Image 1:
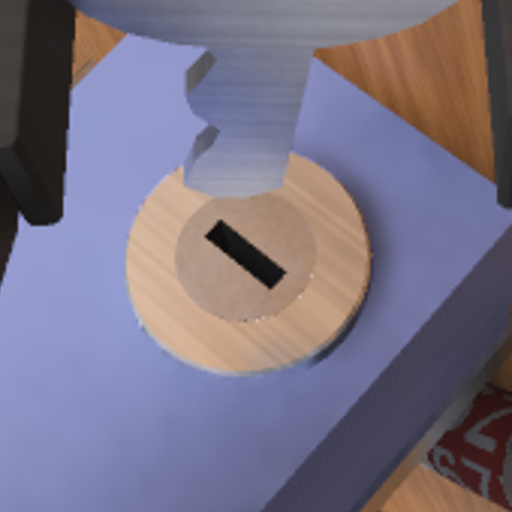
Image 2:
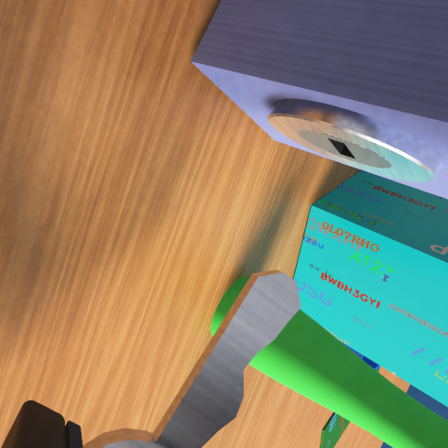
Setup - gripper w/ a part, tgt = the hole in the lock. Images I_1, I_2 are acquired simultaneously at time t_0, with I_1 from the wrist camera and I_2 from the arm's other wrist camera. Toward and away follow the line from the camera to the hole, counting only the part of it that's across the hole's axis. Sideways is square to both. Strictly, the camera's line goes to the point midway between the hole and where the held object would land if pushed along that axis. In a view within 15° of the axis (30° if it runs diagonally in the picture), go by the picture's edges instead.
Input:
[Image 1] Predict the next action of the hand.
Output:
Tilt the part's rear end 7° left and 8° to the far side, pivoting on its leading end. Roll it 42° clockwise, as seen from its rear end. Move the part 3.7 mm to the far side. Then slide it straight in.
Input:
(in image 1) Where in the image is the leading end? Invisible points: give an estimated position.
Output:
(229, 186)
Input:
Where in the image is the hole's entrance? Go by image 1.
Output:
(245, 254)
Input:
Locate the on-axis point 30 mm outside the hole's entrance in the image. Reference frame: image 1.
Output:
(210, 122)
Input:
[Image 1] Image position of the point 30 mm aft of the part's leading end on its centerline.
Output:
(247, 49)
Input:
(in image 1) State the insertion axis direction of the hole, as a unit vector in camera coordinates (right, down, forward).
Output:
[0.14, 0.46, 0.88]
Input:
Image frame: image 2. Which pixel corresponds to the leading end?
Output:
(286, 275)
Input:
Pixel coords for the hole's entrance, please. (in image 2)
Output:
(342, 148)
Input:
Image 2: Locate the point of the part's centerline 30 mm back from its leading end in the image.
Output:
(189, 433)
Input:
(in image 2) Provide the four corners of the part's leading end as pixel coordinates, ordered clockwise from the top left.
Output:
(276, 269), (283, 272), (296, 281), (289, 278)
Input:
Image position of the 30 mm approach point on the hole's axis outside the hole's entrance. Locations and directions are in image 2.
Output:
(266, 300)
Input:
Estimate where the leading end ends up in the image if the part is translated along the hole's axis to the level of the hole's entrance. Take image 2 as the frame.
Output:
(350, 147)
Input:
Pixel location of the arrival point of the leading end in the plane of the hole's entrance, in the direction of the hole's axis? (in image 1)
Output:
(255, 286)
